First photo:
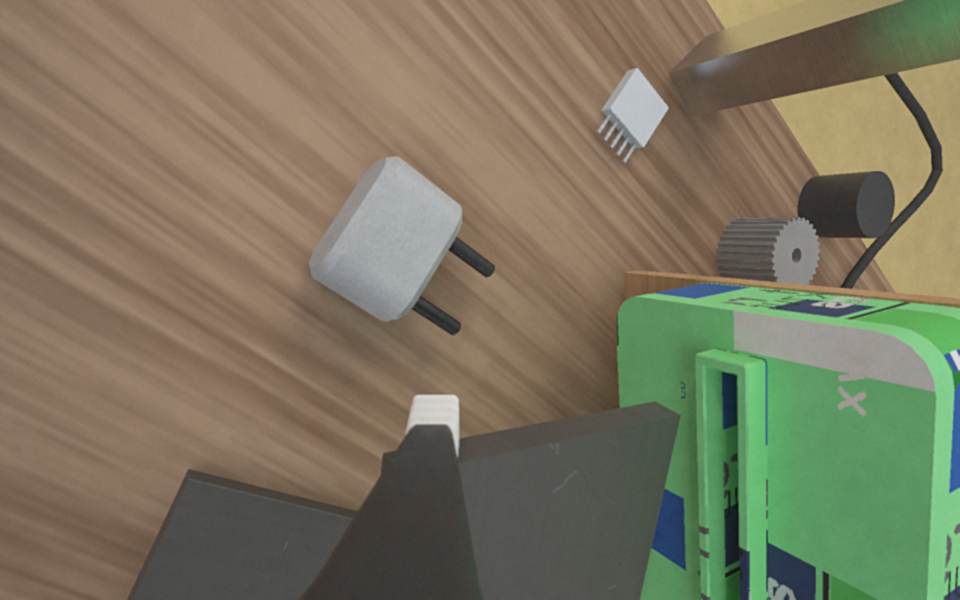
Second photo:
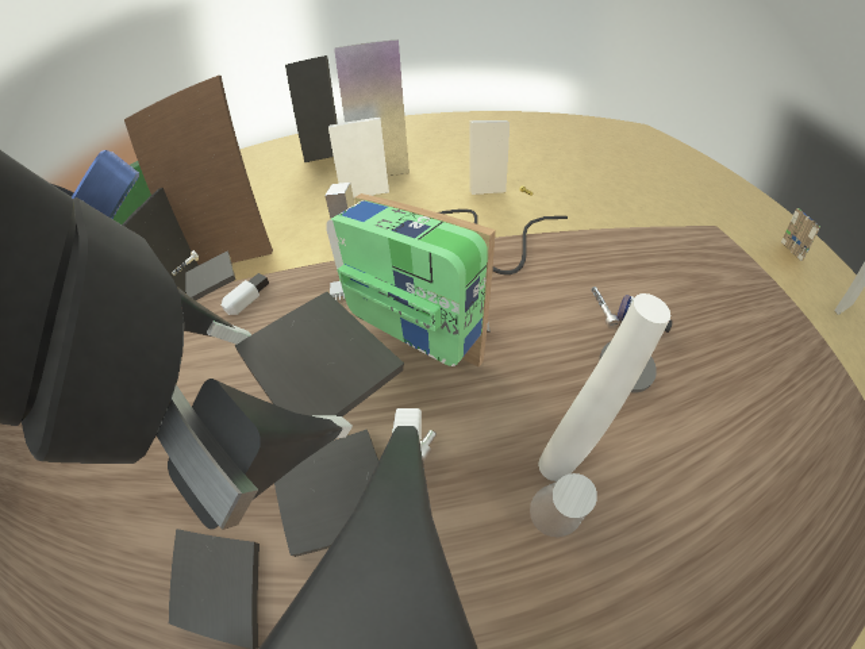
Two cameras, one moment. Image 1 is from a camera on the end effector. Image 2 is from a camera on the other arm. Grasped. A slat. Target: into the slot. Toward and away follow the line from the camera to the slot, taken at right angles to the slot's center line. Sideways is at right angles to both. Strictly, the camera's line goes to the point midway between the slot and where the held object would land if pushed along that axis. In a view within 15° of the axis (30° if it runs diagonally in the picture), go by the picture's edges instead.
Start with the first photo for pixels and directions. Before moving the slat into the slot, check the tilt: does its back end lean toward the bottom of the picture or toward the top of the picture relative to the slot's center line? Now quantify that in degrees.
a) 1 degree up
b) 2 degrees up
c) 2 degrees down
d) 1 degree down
b

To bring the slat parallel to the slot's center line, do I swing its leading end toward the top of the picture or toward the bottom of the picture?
Up

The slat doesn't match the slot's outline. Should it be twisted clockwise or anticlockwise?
anticlockwise

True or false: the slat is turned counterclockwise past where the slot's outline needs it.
False

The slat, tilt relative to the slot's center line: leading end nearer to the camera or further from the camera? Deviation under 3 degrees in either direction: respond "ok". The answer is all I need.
Further

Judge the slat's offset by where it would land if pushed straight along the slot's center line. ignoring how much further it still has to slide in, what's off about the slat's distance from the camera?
it's too far

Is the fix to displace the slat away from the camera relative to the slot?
No
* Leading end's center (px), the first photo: (638, 544)
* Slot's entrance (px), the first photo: (721, 513)
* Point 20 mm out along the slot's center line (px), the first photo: (657, 542)
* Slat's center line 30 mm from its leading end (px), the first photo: (533, 584)
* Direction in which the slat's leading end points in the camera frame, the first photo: [0.84, -0.04, 0.54]
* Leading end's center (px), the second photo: (362, 328)
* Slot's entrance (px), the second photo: (381, 298)
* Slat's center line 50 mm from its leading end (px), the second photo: (286, 377)
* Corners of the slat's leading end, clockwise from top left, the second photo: (327, 291), (404, 362), (403, 370), (328, 299)
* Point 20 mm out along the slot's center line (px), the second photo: (357, 318)
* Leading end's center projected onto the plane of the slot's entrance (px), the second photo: (386, 306)
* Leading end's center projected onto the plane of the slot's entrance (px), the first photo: (704, 515)

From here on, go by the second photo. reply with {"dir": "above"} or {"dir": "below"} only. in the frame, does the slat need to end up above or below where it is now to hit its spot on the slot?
{"dir": "above"}

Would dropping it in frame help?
No
